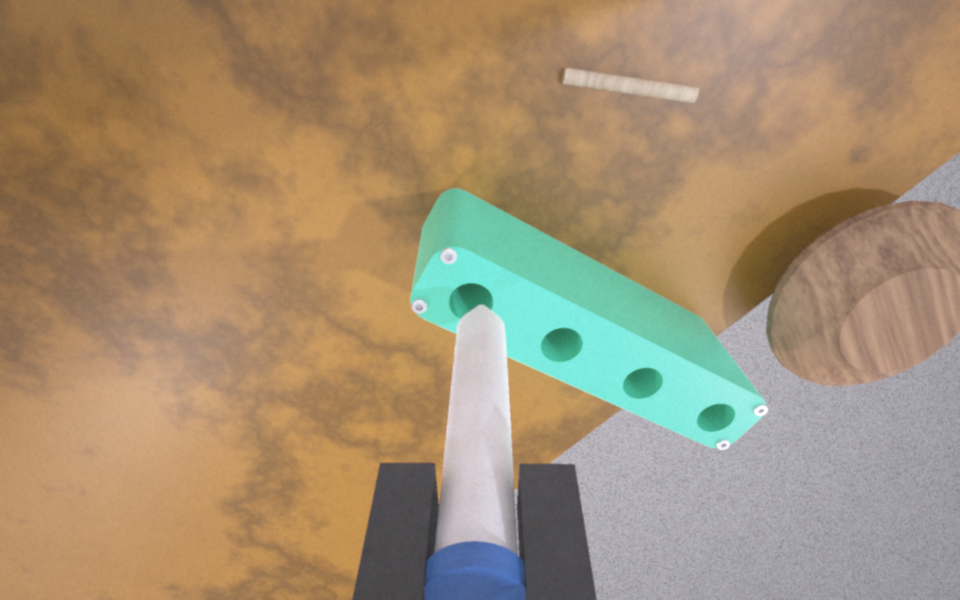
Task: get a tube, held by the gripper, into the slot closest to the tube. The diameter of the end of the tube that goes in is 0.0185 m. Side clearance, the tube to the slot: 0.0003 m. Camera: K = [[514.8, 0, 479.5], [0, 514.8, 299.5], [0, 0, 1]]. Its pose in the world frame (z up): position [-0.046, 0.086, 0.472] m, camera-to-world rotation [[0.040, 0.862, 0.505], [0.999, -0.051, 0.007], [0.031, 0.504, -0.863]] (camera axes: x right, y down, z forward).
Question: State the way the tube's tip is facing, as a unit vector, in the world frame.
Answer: [0.04, 0.04, -1.00]
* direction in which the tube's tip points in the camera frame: [0.01, -0.47, 0.88]
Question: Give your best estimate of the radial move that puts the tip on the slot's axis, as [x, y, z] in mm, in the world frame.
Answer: [0.5, -4.2, 0.0]
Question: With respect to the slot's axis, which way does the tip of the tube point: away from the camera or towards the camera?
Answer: away
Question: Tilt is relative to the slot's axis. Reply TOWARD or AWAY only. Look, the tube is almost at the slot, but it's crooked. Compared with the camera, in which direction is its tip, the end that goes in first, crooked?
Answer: AWAY
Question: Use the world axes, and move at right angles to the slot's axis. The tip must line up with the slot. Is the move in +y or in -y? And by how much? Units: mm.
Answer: 4.2 mm -y
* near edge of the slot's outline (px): (470, 282)
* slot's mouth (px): (471, 302)
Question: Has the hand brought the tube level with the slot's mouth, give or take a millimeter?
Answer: no
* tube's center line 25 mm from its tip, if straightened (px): (483, 344)
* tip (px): (481, 309)
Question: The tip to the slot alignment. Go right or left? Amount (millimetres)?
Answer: 4.2 mm left
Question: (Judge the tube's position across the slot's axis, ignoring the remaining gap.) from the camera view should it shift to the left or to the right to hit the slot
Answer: to the left
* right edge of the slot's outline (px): (493, 301)
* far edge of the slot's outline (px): (472, 321)
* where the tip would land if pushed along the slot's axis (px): (480, 301)
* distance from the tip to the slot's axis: 4.2 mm
